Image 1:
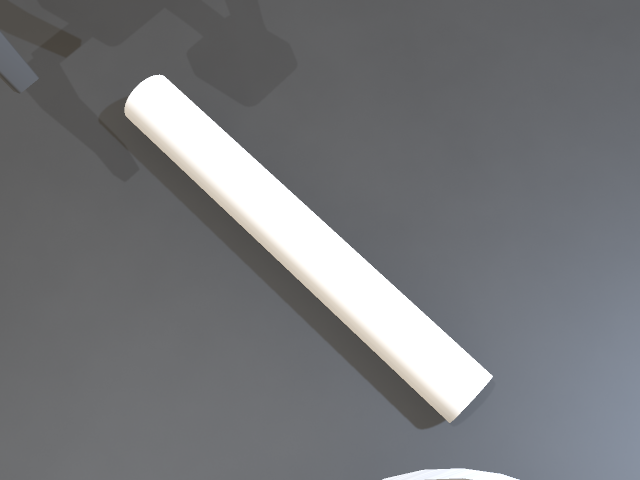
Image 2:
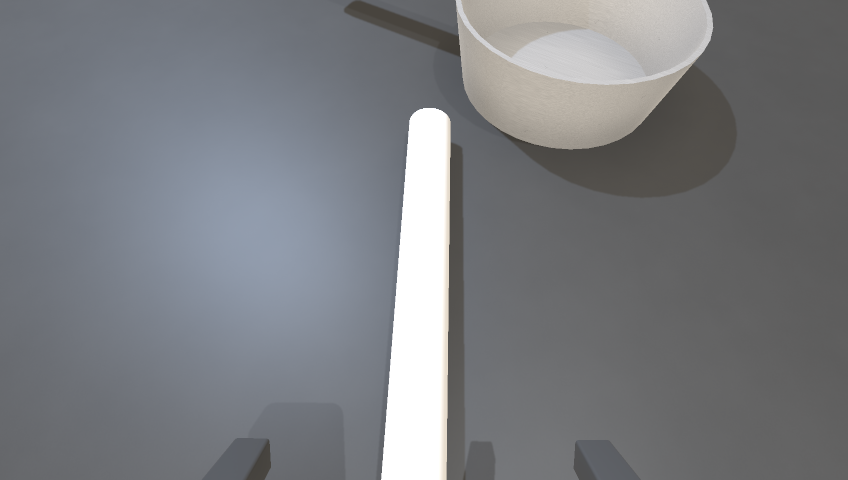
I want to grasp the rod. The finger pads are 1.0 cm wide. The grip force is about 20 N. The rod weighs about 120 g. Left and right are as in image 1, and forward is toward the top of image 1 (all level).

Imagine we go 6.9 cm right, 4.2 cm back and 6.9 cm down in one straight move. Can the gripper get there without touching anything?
Yes.
